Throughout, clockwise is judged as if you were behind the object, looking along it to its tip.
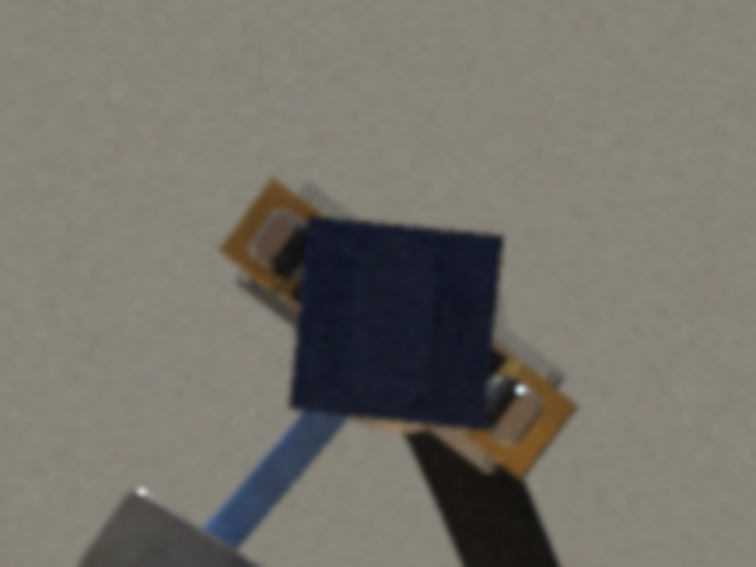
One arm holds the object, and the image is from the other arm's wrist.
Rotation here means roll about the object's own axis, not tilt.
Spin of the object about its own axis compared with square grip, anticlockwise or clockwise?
clockwise
